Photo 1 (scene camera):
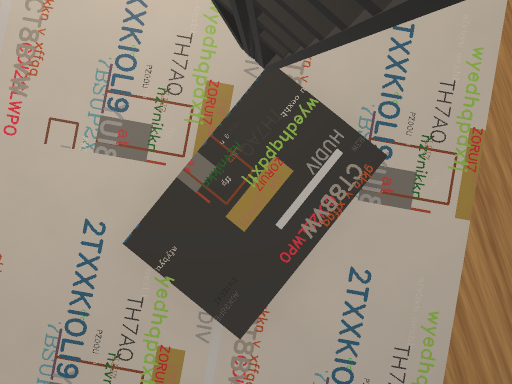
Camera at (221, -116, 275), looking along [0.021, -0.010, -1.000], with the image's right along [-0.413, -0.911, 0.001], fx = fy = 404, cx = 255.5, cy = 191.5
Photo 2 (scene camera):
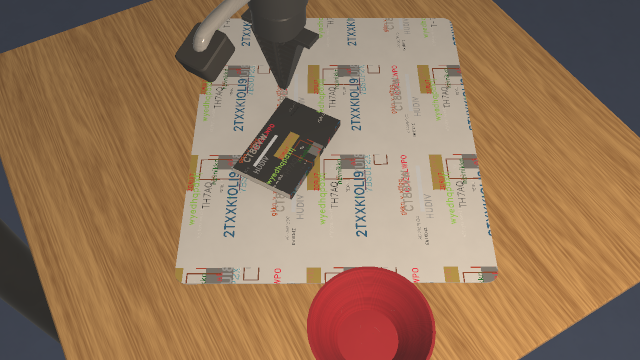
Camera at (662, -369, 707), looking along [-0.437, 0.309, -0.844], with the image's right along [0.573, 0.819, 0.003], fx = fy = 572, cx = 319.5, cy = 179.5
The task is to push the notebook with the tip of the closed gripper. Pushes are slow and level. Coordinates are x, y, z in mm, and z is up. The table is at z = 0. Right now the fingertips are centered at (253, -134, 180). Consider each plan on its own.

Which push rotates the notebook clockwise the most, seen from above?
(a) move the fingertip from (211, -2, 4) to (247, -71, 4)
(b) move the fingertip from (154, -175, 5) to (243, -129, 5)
(a)

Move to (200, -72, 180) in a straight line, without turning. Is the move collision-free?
Yes

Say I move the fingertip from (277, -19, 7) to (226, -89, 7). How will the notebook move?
It slides, and turns counterclockwise by about 10° (seen from above).

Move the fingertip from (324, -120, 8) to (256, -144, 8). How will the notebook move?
It slides, and turns clockwise by about 15° (seen from above).

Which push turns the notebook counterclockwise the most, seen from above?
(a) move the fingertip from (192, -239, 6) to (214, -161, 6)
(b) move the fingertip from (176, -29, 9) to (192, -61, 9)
(a)

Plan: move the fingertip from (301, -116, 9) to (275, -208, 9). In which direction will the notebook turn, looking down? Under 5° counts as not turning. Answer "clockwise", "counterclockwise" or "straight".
clockwise

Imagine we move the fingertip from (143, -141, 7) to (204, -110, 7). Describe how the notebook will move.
It slides, and turns clockwise by about 10° (seen from above).

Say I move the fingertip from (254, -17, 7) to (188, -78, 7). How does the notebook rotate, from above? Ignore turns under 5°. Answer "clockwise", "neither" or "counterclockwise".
counterclockwise
